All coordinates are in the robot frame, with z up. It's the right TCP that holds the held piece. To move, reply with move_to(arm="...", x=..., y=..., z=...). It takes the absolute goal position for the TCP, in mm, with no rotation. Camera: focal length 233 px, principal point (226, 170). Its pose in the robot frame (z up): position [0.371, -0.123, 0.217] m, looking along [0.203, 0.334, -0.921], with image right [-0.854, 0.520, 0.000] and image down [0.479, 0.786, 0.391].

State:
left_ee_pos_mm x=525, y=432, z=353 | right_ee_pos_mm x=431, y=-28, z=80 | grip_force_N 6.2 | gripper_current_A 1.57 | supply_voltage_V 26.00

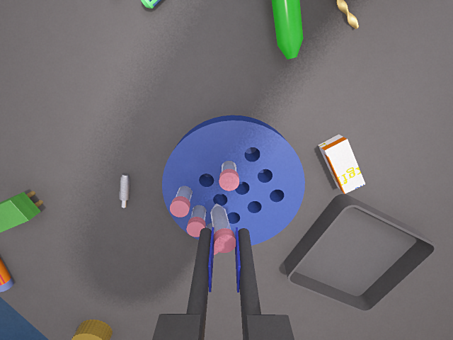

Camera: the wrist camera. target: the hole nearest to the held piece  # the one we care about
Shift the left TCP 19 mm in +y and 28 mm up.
move_to(arm="left", x=525, y=451, z=381)
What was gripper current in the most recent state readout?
1.57 A
